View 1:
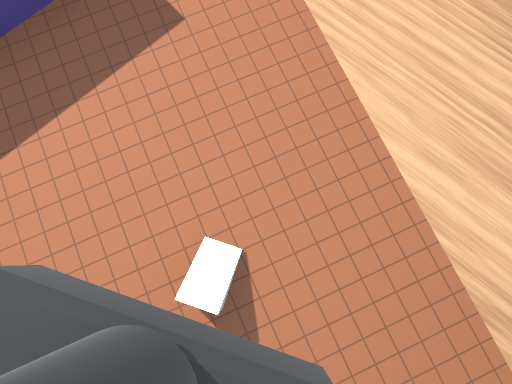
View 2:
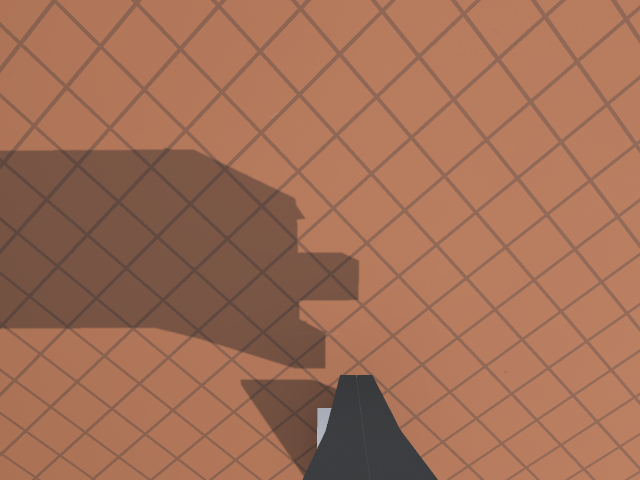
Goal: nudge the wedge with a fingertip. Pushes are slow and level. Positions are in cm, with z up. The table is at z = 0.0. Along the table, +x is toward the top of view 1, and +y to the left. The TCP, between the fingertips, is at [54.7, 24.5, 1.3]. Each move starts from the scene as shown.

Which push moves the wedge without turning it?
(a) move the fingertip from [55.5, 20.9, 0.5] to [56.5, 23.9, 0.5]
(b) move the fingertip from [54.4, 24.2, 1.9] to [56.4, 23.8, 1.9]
(b)

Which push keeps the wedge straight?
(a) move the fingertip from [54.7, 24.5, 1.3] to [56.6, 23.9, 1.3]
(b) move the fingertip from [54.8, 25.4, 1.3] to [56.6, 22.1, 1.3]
(a)

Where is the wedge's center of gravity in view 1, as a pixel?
[209, 280]

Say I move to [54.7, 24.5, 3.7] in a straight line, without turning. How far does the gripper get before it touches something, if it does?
All the way

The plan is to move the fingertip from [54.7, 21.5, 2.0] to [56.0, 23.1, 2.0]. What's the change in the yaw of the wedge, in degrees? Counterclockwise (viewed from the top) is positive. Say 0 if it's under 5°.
-12

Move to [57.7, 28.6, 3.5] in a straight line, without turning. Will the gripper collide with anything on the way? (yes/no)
no

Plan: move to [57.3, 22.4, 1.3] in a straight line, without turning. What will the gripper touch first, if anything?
The wedge

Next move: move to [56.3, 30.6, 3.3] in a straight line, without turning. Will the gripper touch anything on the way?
No.
